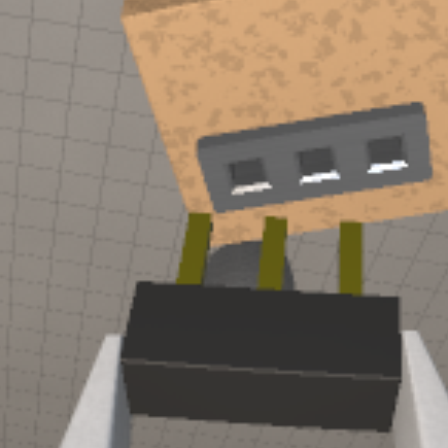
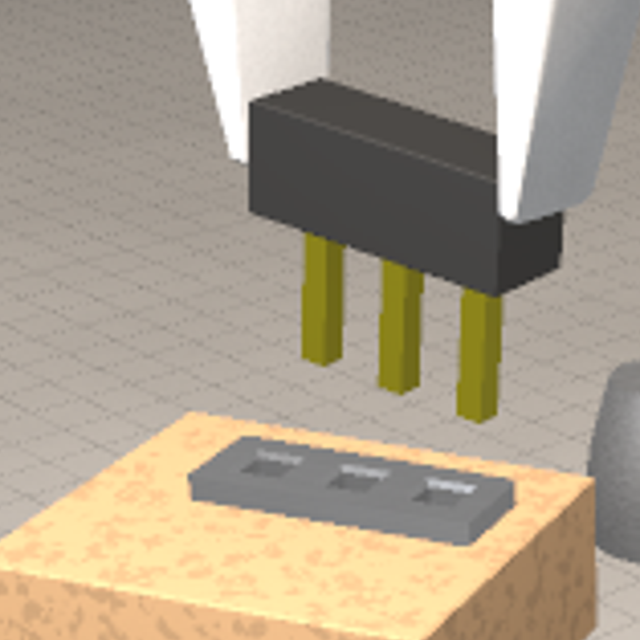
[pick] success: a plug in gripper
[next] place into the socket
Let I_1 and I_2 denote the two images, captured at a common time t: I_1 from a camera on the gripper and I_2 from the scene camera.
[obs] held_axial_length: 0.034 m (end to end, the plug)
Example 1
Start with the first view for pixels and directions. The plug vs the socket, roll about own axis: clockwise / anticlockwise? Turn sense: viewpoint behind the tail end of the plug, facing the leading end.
clockwise
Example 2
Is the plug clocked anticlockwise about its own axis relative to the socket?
no
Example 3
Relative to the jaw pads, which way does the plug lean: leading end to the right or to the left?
right
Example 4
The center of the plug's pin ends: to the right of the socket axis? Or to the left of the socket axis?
left
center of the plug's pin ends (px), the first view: (275, 225)
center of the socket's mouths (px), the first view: (316, 164)
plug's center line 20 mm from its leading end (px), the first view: (266, 321)
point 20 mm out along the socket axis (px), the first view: (323, 248)
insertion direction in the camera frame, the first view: [0.00, -0.70, 0.71]
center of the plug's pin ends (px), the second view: (398, 386)
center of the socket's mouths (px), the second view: (352, 478)
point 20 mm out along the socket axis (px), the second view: (344, 330)
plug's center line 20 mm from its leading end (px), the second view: (403, 236)
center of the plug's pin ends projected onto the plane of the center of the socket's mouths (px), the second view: (403, 488)
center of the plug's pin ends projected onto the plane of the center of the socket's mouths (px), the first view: (274, 169)
